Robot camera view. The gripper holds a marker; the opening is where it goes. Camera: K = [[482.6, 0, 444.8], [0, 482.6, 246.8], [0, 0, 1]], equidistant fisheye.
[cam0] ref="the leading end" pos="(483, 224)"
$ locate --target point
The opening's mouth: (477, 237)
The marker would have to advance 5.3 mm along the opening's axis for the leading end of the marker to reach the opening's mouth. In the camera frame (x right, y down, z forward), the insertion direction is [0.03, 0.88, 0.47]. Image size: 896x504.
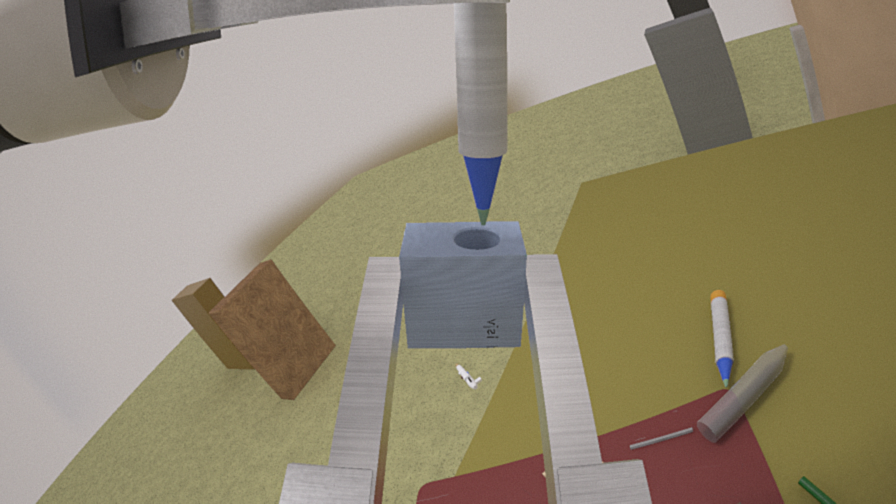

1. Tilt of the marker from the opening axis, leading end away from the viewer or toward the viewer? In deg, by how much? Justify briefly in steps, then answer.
If it were straight, the marker would be seen about 64° from end-on
It's seen about 64° from end-on
Its tail end leans 64 - 64 = 0°
Answer: 0°

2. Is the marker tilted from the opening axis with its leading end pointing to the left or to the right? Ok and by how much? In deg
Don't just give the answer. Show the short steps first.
Leading end at (483, 224)
50 mm back along its center line: (482, 90)
If it were straight, that would be at (483, 90)
The difference has a component of 1.0 px to the left
At about 2.98 px/mm, that's 1.0 / 2.98 = 0.3 mm
Its tail end leans asin(0.3 / 50) = 0° that way
Answer: 0°

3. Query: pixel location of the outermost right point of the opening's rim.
(500, 237)

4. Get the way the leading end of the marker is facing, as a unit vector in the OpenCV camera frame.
[0.04, 0.88, 0.47]

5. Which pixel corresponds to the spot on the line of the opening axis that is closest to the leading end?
(477, 225)
